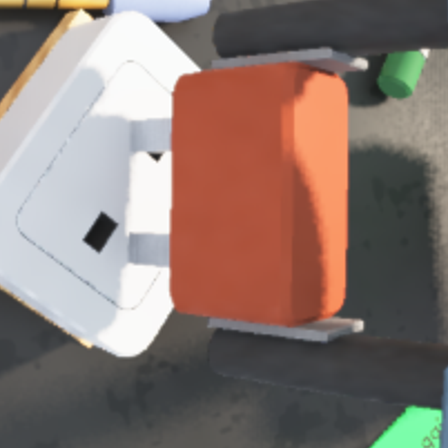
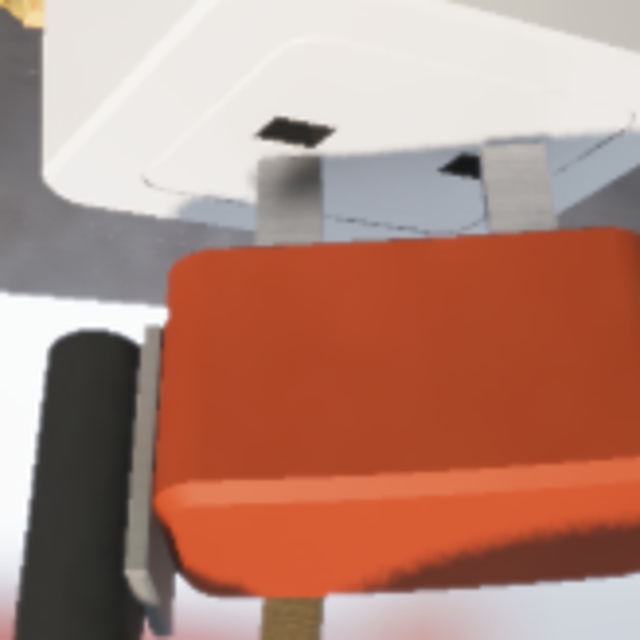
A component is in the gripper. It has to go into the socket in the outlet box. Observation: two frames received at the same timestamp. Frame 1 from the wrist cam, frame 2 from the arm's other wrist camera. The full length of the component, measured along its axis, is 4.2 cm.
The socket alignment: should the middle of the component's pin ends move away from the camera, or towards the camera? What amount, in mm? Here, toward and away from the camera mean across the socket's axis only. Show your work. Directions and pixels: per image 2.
Image 2: leading end at [400, 161], socket at [389, 151]
Image 1: leading end at [134, 192], socket at [130, 186]
Let g be the gap along the axis, d the offset away from image 2's camera, and s the offset to the right in image 2
s ≈ 1.0 mm
In image 2 it looks 1.1 mm out along the axis: 0.9 g + 0.43 d = 1.1
In image 1 it looks 1.0 mm out along the axis: 0.51 g - 0.85 d + 0.11 s = 1.0
Solving: g = 1.3 mm, d = -0.2 mm
Answer: Away, 0.2 mm
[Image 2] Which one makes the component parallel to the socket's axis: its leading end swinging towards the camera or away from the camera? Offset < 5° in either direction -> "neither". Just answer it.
Towards
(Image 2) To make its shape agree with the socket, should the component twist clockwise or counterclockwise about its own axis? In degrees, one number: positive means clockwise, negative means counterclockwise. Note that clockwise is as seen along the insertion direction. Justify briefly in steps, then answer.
Across its leading end, its midline runs from [258, 168] to [542, 152]
Matched to the socket, that would run from [276, 112] to [514, 205]
So it's rolled about 34° counterclockwise
Answer: 34
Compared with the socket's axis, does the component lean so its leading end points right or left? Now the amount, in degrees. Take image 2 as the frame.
Right, 2°
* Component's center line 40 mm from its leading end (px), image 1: [311, 194]
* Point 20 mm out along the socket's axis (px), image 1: [187, 193]
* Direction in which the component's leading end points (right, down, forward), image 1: [-0.75, 0.00, 0.66]
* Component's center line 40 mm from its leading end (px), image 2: [425, 526]
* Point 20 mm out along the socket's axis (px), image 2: [413, 341]
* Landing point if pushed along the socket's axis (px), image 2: [399, 148]
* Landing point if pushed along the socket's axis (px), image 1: [131, 191]
